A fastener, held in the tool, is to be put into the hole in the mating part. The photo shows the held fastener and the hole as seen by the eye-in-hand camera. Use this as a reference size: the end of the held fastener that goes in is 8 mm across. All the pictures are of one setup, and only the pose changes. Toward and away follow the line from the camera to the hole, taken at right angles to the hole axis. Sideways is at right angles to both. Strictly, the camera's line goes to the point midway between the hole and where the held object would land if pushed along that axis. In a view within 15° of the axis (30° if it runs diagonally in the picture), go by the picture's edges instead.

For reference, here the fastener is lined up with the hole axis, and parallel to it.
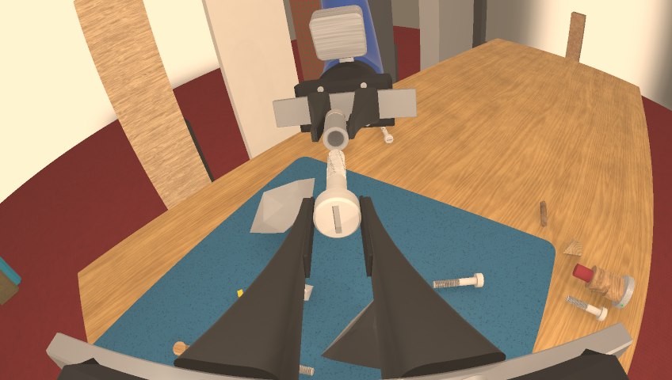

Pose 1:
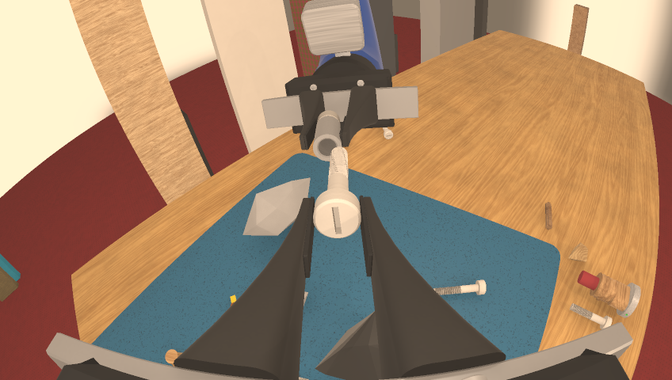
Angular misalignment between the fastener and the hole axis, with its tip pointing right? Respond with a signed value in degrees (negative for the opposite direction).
2
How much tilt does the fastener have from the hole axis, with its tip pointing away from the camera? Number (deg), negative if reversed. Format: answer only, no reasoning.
0
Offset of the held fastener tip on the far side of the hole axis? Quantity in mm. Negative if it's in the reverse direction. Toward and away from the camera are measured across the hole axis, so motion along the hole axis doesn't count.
0.3
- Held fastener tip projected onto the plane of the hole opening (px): (338, 148)

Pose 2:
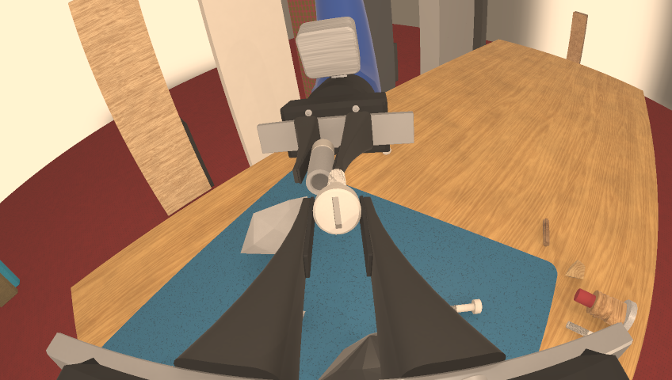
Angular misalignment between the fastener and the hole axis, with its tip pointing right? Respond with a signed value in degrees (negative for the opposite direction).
1
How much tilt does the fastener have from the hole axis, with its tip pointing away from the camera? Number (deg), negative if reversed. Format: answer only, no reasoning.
14
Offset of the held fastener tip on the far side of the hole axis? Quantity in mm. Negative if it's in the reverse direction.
-4.1
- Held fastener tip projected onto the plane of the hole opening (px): (336, 175)

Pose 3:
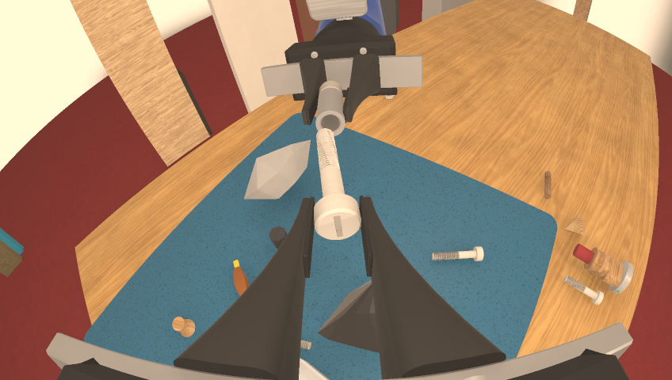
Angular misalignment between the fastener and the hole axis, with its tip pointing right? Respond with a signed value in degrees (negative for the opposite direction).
-6
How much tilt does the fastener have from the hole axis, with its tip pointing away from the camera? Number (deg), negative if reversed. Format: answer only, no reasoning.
-4
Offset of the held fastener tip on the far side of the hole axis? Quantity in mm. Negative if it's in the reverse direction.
0.5
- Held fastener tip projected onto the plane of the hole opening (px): (325, 124)

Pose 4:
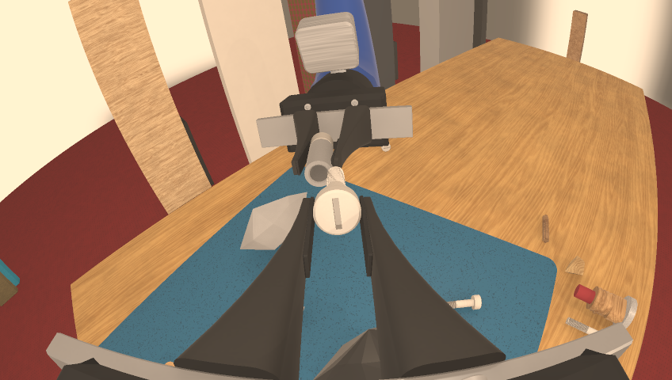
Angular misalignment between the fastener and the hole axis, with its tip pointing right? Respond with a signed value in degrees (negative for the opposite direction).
0
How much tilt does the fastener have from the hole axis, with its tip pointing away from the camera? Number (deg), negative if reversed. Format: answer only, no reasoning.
12
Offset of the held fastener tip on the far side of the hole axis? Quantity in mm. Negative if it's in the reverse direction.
-1.9
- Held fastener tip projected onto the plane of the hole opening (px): (335, 171)

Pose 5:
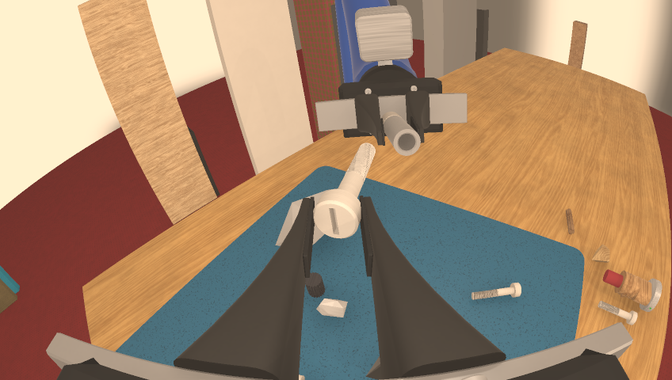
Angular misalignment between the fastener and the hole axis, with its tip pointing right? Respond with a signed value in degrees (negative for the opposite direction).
18
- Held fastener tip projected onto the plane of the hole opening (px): (364, 143)

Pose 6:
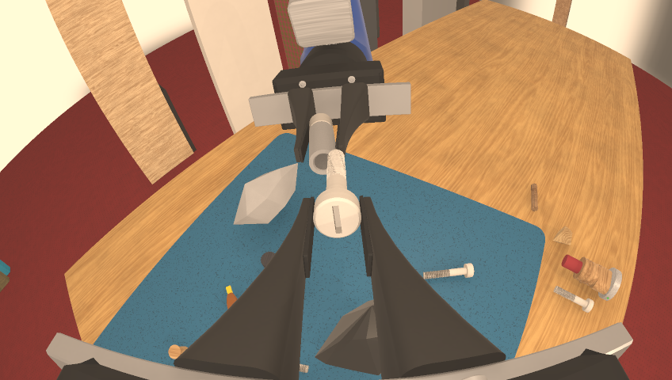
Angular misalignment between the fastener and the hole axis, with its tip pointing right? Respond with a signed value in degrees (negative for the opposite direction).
3
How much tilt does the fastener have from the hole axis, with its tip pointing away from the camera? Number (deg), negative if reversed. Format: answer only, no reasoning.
9
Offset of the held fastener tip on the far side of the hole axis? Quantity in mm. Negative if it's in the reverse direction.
-3.3
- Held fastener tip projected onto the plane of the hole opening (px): (335, 155)

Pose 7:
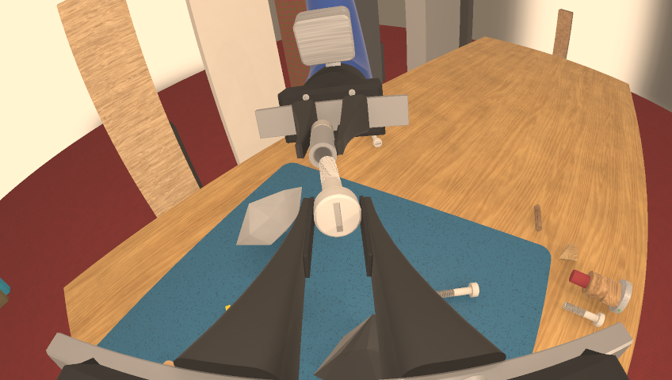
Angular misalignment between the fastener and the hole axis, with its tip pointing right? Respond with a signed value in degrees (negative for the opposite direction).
-2
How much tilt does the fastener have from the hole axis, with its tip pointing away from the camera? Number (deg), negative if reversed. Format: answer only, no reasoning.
4
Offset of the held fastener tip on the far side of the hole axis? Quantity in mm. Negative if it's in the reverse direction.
0.2
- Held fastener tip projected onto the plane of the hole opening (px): (326, 156)
